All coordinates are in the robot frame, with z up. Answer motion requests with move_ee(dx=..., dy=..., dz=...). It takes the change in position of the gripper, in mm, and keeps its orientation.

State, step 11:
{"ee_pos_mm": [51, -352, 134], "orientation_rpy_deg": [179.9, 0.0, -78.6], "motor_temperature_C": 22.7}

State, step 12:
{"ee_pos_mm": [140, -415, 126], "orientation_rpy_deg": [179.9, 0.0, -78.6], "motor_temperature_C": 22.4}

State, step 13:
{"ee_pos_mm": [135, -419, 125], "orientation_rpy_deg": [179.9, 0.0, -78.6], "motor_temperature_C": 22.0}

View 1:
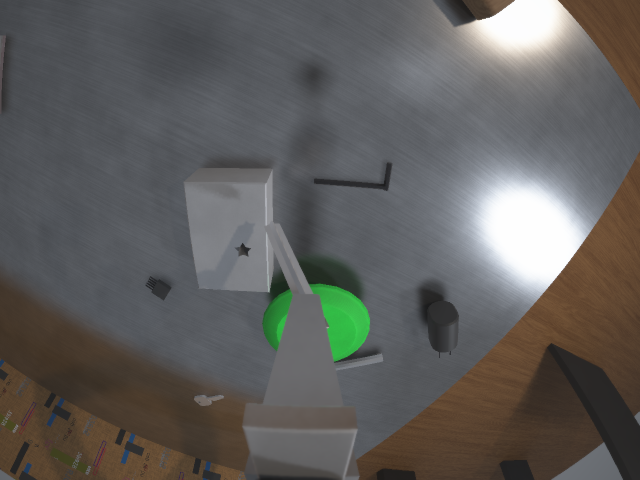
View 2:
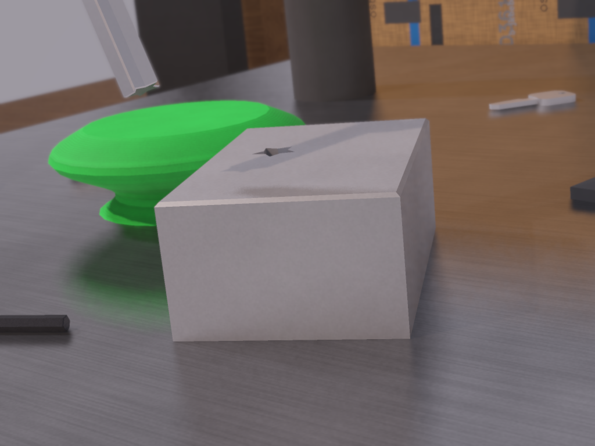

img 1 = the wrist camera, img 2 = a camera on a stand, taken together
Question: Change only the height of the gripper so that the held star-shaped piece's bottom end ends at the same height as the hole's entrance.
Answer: move_ee(dx=0, dy=0, dz=-26)
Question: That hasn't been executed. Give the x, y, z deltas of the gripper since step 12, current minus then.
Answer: [-5, -4, -1]
